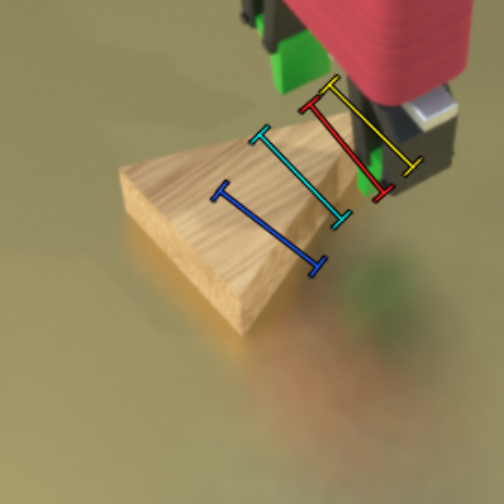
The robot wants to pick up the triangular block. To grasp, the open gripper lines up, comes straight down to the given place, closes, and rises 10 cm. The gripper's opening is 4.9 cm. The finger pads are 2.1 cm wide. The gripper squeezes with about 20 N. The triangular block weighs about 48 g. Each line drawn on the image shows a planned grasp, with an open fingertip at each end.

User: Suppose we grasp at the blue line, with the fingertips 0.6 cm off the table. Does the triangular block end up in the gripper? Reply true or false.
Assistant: false
